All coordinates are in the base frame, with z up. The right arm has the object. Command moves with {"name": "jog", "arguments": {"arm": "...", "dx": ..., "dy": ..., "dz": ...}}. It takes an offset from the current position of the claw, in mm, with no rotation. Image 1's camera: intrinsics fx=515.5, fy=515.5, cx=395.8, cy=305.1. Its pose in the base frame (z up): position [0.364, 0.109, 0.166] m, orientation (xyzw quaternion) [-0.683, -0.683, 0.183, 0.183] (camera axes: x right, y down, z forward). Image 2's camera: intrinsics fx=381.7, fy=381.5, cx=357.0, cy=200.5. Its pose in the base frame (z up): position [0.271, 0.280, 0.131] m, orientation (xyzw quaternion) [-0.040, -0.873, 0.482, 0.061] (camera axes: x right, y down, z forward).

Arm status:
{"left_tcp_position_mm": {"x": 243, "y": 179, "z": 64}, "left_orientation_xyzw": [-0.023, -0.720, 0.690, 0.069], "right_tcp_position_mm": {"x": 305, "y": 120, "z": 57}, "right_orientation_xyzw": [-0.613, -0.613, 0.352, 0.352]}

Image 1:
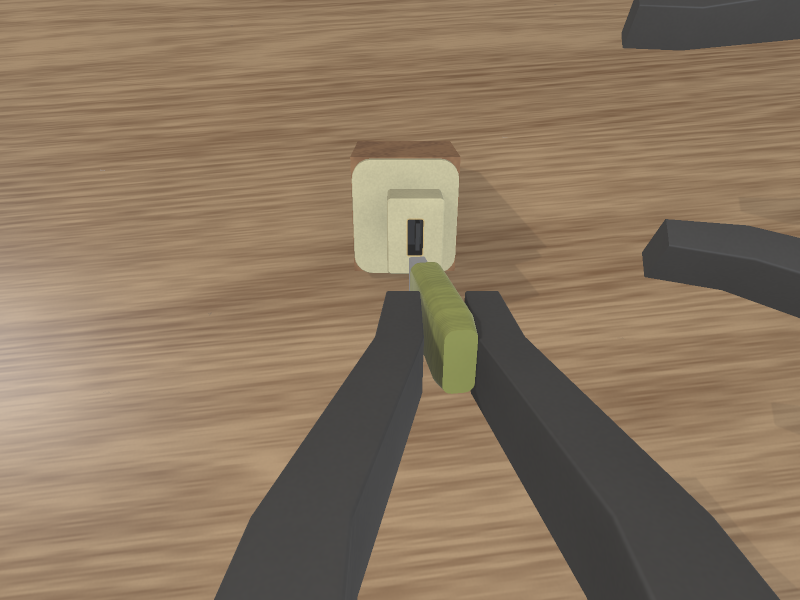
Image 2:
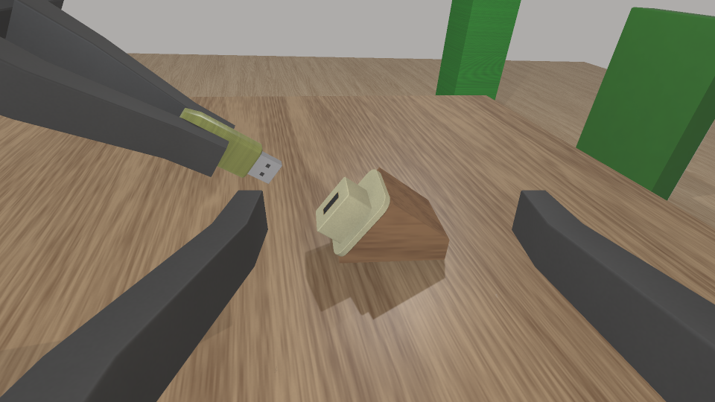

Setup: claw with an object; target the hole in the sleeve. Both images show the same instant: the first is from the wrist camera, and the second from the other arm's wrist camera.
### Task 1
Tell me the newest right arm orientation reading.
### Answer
[-0.613, -0.613, 0.352, 0.352]
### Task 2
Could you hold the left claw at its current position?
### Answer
{"name": "jog", "arguments": {"arm": "left", "dx": 0, "dy": 0, "dz": 0}}
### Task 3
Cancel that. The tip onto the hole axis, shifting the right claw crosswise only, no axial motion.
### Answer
{"name": "jog", "arguments": {"arm": "right", "dx": -1, "dy": 1, "dz": 1}}
